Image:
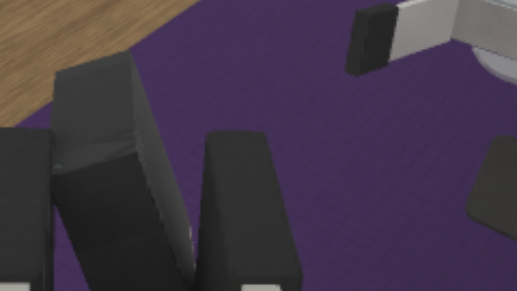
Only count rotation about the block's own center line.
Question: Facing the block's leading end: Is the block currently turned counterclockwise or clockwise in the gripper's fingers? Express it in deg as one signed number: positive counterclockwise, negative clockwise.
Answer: -20
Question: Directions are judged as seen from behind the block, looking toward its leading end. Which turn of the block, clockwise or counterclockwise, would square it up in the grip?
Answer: clockwise
